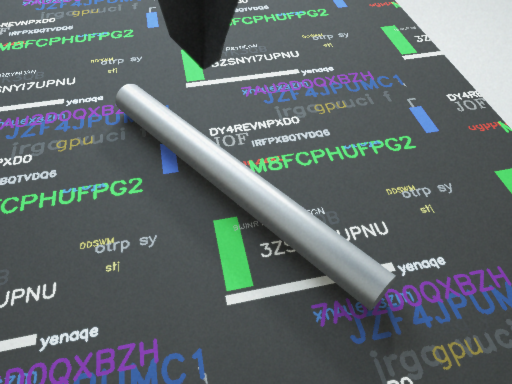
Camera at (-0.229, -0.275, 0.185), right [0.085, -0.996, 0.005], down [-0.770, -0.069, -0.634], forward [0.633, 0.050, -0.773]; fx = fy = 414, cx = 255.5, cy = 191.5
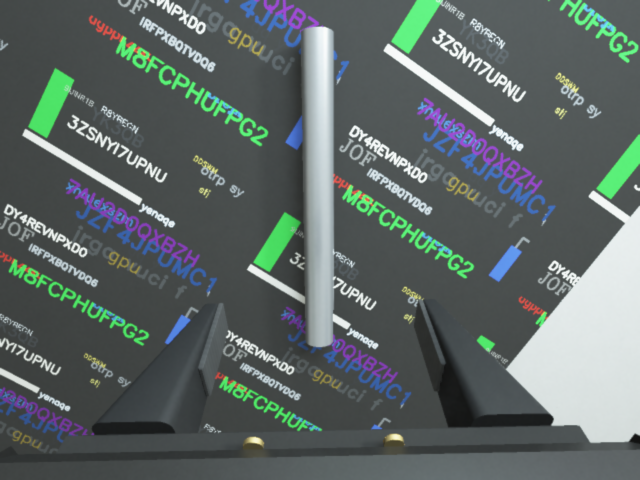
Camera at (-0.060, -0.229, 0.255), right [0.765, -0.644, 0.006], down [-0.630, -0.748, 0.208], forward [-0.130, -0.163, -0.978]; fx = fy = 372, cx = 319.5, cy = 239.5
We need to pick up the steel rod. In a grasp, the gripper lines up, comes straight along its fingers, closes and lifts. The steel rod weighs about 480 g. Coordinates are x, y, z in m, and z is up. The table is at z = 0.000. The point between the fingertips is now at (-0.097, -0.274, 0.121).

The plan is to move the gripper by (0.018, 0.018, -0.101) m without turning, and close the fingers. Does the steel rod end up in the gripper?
No.

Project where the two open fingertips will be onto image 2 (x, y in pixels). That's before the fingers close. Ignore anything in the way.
(265, 214) and (380, 212)

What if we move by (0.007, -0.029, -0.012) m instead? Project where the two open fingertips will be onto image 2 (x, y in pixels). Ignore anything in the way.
(292, 342) and (462, 339)

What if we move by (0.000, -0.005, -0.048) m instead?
(255, 284) and (397, 281)

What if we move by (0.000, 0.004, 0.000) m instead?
(218, 307) and (408, 304)

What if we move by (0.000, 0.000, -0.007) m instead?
(230, 309) and (411, 305)
